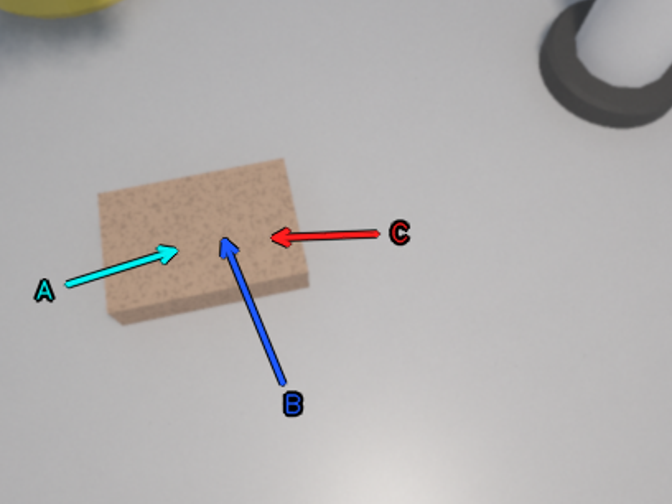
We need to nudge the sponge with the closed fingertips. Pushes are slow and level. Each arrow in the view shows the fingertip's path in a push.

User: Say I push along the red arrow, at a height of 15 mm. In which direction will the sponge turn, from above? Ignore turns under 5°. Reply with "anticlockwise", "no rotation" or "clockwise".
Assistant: no rotation
